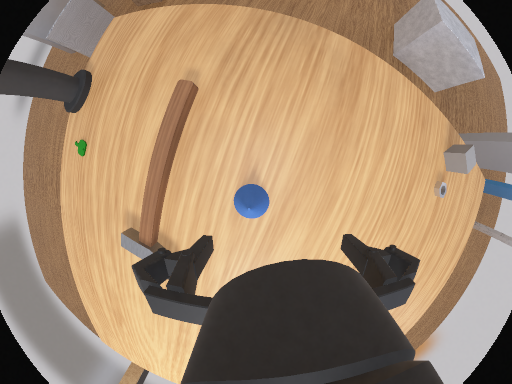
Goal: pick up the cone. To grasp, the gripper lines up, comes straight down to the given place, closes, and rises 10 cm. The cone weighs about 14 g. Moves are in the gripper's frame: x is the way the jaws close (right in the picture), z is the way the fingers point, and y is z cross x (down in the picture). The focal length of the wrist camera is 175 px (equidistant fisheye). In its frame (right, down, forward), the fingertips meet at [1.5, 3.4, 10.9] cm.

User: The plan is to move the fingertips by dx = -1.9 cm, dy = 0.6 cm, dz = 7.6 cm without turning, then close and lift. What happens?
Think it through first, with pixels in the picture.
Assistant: Open fingertips: [215, 216] and [296, 217]
Their height above the table: 2.0 cm
Way in: clear.
The fingers overlap it by 0.3 cm from their tips.
They only catch its edge, so the first finger pushes it aside.
Answer: A finger catches its edge, and pushes it aside.
